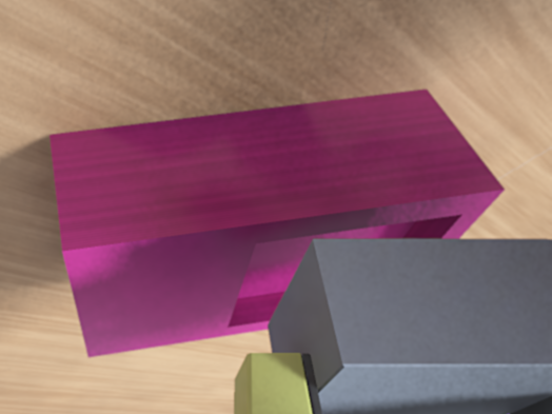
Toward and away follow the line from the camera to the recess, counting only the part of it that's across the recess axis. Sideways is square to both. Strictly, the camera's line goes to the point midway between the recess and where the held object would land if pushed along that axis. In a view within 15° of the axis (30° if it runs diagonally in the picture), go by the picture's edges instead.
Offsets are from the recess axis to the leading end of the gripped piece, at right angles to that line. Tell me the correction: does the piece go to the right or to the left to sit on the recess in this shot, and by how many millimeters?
To the left, 10 millimeters
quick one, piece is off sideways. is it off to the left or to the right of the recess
to the right
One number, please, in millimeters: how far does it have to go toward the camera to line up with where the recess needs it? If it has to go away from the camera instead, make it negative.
-17 mm
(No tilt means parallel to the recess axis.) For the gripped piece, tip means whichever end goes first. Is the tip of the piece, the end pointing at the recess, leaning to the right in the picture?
Yes
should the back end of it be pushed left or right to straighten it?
right
